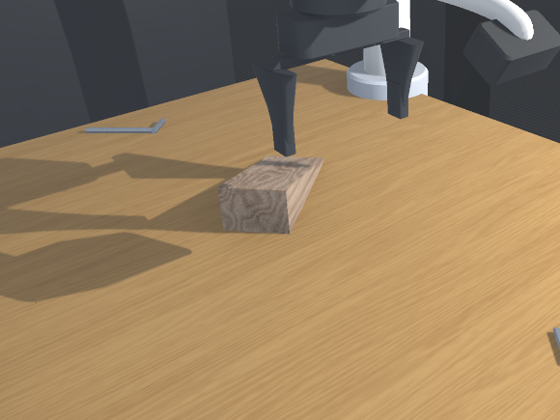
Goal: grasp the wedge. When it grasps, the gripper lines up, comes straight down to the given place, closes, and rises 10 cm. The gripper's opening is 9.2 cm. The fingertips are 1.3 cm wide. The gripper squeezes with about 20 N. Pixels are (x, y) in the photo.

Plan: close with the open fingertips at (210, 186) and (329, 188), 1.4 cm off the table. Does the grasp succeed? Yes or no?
Yes
